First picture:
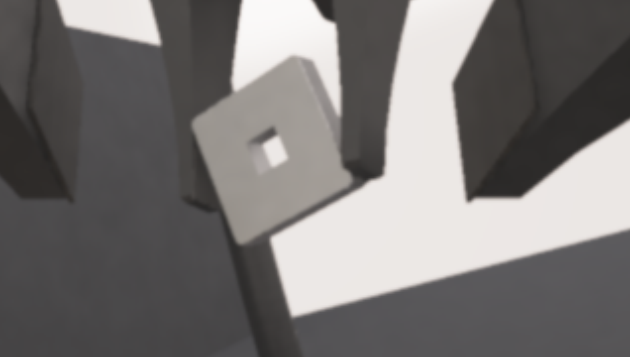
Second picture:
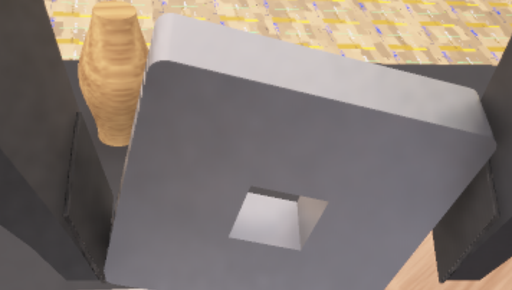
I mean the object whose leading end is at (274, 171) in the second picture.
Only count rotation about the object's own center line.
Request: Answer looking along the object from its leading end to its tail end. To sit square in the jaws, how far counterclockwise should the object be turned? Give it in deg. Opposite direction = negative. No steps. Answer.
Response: -16
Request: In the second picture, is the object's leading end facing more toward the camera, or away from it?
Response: Away
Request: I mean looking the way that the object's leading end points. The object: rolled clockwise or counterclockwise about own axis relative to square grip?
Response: Clockwise
